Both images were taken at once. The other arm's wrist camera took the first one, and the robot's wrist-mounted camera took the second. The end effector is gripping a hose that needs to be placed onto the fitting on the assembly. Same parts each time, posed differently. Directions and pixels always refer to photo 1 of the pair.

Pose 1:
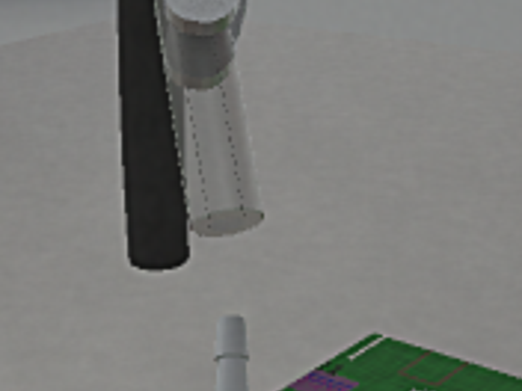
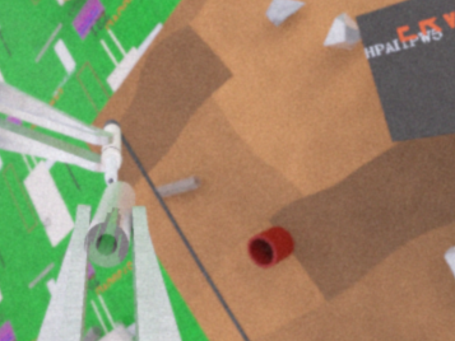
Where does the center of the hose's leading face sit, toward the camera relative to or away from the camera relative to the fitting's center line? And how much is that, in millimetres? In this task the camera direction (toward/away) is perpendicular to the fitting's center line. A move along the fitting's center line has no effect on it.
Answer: Away, 2.7 mm

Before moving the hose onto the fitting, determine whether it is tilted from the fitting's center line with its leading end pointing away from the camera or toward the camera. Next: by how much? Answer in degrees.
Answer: Away, 5°
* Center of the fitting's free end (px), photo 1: [231, 319]
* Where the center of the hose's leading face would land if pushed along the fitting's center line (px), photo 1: [228, 327]
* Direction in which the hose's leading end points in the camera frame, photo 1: [0.15, 0.94, -0.30]

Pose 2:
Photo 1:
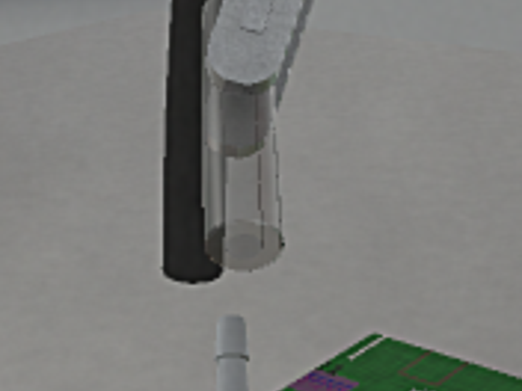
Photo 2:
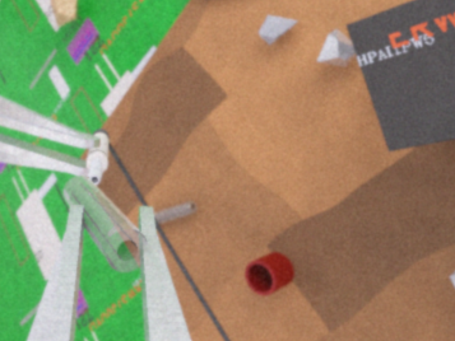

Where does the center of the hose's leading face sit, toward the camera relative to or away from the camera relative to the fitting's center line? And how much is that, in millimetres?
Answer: Toward, 4.4 mm

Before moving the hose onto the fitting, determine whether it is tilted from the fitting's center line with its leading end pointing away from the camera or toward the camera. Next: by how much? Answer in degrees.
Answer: Toward, 18°
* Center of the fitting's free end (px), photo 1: [231, 319]
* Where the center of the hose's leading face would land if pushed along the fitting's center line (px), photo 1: [245, 307]
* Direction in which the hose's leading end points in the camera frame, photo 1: [0.00, 0.77, -0.64]

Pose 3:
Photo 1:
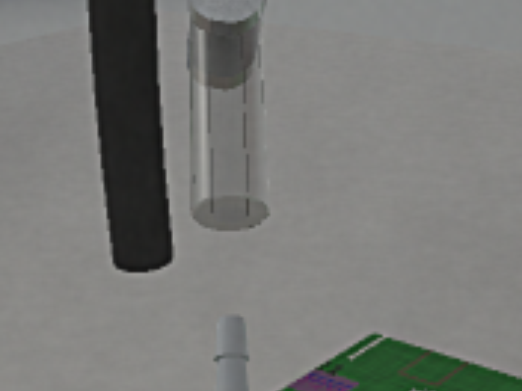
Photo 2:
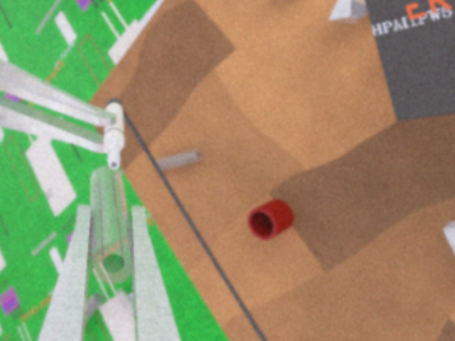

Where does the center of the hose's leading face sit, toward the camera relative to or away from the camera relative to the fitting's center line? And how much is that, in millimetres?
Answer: Toward, 2.4 mm

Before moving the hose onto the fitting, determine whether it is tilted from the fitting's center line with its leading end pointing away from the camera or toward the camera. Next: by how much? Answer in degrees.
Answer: Toward, 3°
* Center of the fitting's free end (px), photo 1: [231, 319]
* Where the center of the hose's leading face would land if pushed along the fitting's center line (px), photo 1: [231, 313]
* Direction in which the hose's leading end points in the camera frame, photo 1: [0.01, 0.90, -0.43]
